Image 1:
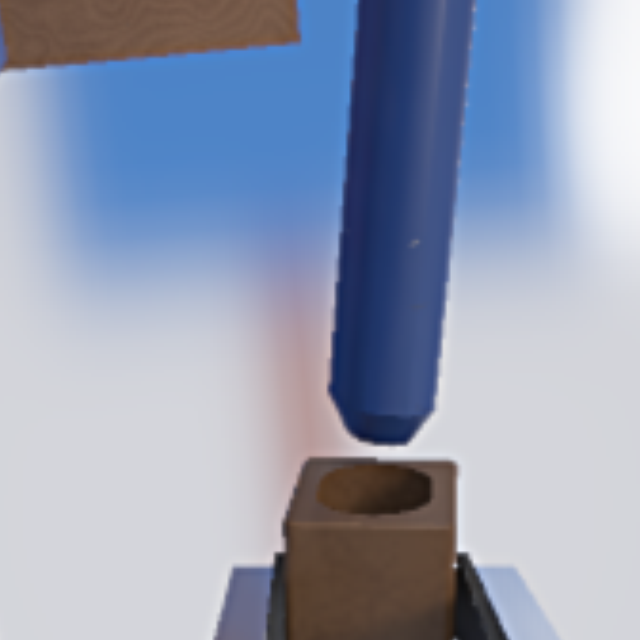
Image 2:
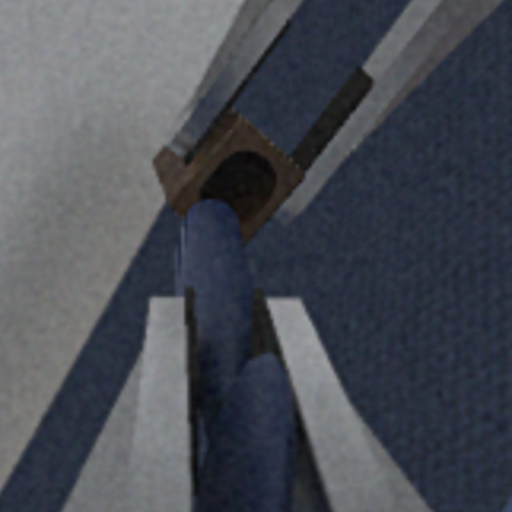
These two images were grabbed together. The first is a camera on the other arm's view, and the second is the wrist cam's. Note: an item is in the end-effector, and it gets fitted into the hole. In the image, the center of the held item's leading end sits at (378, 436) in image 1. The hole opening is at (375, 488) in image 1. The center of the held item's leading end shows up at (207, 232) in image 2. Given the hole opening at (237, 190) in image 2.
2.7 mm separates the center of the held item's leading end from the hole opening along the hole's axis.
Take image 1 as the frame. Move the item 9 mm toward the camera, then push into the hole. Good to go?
Not yet. Tilt the item's back end 5 degrees left and 3 degrees toward the camera, pivoting on its leading end. Roll it 25 degrees clockwise, as seen from its back end. Then make that move, and push it straight in.
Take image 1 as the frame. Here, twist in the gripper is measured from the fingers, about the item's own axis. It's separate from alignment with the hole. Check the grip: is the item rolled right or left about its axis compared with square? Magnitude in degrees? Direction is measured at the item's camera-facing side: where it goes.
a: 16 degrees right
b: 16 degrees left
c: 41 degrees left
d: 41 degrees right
b
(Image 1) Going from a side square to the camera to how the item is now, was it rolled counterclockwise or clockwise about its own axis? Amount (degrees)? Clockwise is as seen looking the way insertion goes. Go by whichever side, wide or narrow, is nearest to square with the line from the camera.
23 degrees counterclockwise
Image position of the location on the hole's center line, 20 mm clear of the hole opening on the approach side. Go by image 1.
(376, 294)
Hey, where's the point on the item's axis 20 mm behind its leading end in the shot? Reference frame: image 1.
(394, 249)
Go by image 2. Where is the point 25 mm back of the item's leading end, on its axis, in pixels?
(210, 267)
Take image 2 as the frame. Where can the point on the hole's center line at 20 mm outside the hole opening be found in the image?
(254, 214)
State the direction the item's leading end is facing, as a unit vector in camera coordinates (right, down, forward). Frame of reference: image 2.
[0.03, -0.23, 0.97]
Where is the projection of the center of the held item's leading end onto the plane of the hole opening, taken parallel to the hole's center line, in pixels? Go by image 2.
(205, 228)
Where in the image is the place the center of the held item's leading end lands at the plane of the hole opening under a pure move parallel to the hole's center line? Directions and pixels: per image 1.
(377, 460)
